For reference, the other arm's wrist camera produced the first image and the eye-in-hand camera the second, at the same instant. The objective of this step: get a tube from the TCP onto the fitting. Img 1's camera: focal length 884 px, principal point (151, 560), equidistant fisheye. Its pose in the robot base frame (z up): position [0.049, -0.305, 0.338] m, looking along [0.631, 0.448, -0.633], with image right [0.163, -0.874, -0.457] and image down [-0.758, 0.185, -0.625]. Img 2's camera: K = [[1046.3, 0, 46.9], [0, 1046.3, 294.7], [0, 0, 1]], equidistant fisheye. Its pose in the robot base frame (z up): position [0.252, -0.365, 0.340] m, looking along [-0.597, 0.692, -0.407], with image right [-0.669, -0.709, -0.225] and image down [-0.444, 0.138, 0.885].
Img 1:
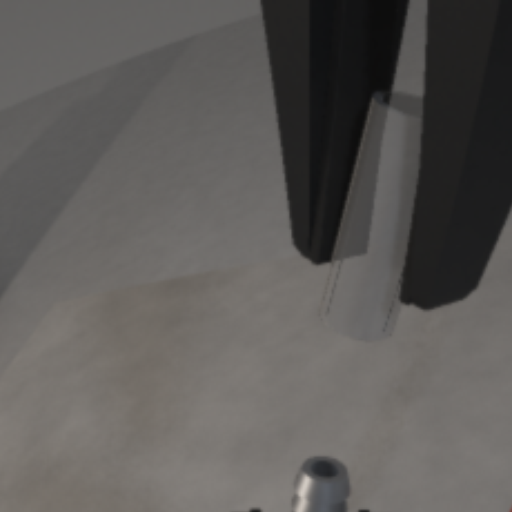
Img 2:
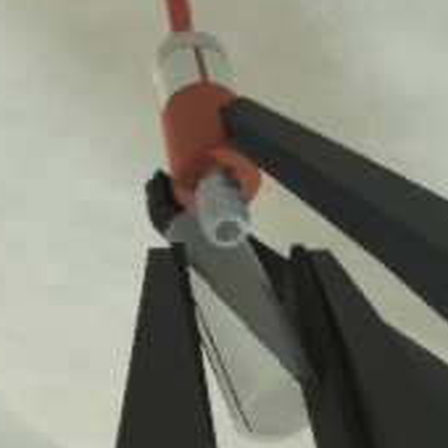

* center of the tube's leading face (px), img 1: (356, 319)
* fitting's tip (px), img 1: (324, 469)
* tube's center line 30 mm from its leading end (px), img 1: (410, 128)
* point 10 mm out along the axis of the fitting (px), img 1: (333, 407)
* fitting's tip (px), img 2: (227, 231)
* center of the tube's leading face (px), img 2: (200, 236)
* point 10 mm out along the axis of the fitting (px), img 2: (236, 271)
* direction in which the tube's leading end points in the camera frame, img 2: [-0.18, -0.65, 0.74]
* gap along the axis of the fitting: 17 mm
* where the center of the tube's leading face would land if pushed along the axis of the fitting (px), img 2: (187, 167)
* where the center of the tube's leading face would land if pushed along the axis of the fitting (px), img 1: (342, 420)
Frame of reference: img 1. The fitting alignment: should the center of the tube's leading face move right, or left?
left
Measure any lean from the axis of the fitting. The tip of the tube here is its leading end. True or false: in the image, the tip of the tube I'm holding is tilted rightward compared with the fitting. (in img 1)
False
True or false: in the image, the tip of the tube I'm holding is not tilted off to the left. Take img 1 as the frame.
False
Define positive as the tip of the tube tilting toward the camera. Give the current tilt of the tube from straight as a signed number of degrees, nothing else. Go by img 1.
-7
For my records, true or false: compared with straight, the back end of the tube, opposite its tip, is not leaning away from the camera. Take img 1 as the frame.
True
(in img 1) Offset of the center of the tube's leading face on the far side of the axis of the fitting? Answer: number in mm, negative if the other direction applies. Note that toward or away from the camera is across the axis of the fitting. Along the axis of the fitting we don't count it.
14
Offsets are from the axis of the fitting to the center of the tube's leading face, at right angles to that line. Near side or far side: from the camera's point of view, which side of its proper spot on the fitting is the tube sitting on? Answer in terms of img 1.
Far side
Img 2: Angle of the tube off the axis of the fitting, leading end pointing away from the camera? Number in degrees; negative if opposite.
-3
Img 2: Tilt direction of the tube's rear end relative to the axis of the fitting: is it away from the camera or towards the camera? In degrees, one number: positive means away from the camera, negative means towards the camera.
3
